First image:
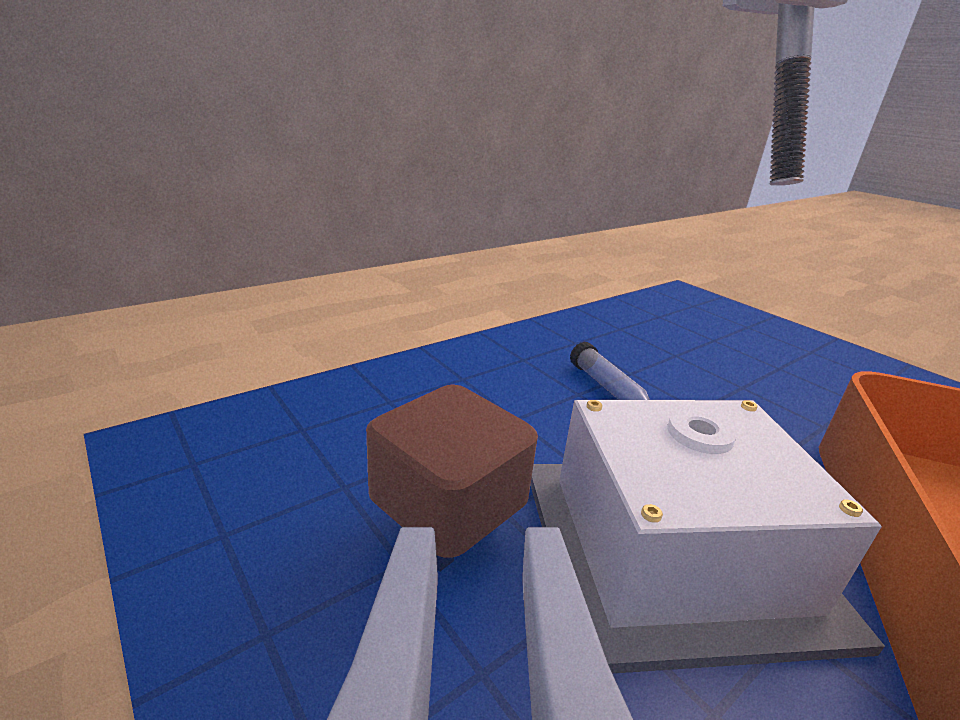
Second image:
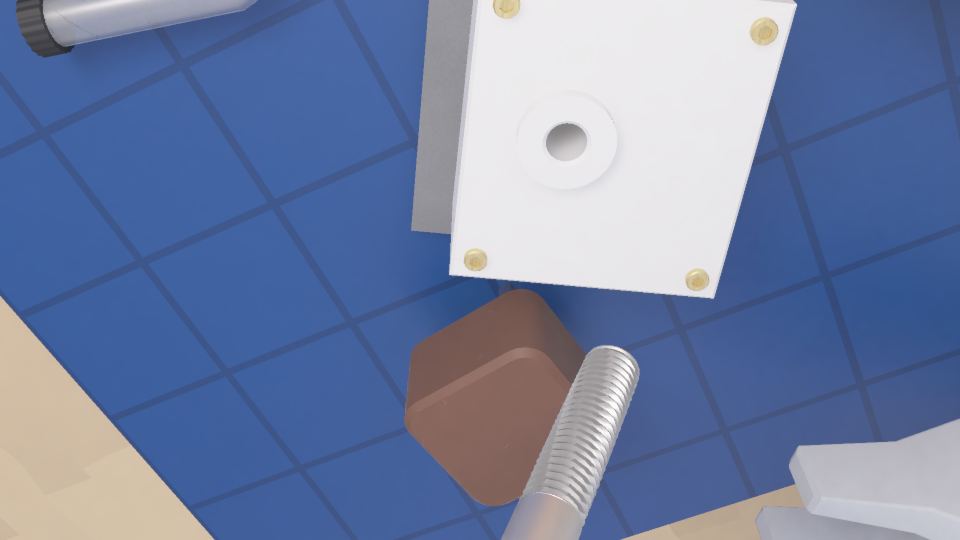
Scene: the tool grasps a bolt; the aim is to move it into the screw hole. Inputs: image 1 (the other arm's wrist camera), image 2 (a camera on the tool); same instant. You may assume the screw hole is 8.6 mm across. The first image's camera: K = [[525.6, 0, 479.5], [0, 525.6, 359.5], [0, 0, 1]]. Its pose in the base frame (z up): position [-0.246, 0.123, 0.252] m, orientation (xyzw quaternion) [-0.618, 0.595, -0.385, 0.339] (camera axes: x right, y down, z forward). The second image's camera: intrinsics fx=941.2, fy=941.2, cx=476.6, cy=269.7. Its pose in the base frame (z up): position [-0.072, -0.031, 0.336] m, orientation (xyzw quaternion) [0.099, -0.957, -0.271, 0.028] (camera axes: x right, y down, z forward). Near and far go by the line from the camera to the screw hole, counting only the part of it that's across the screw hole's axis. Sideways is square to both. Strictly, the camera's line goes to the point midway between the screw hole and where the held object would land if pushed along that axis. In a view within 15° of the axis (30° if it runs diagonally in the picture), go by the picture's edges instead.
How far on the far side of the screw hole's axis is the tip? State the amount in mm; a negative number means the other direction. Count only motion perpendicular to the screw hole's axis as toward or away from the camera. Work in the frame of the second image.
-1
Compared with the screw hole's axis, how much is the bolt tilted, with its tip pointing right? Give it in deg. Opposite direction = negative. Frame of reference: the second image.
21
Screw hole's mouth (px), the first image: (702, 425)
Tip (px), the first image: (786, 183)
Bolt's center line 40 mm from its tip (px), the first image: (795, 14)
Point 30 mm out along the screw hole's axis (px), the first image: (730, 343)
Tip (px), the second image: (612, 367)
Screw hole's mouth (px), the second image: (566, 144)
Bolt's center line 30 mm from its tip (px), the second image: (546, 523)
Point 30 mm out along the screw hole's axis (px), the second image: (580, 212)
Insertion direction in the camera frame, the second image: [0.00, -0.52, 0.85]
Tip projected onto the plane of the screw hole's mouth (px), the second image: (567, 140)
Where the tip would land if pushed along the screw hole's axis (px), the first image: (704, 425)
